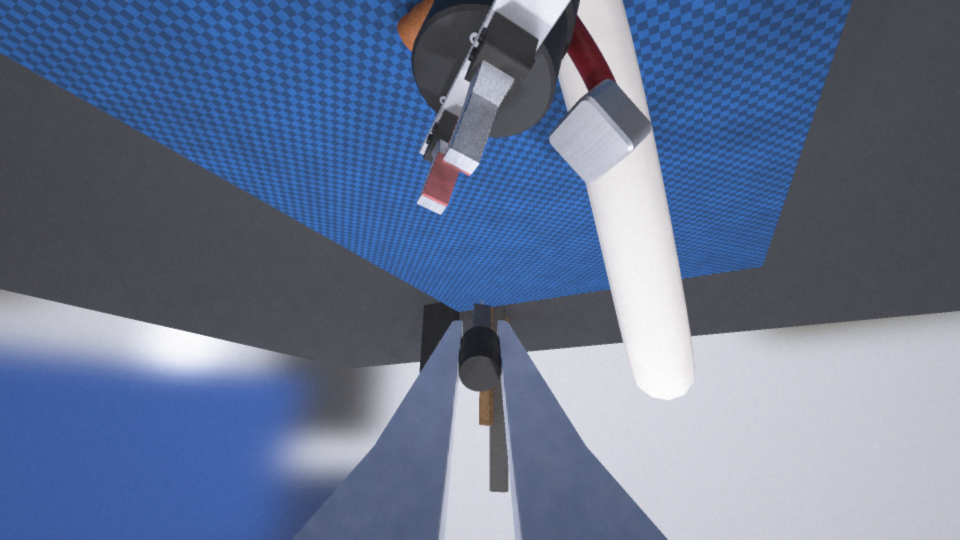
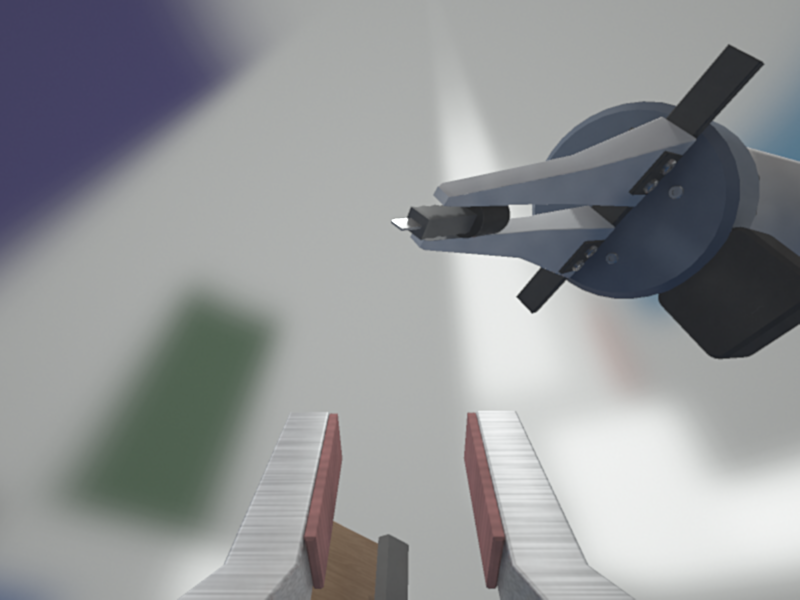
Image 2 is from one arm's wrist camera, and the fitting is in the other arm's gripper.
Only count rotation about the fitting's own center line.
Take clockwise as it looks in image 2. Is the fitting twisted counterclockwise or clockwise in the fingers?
Counterclockwise

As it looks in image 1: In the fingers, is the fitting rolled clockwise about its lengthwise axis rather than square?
Yes

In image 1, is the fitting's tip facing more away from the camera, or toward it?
Away
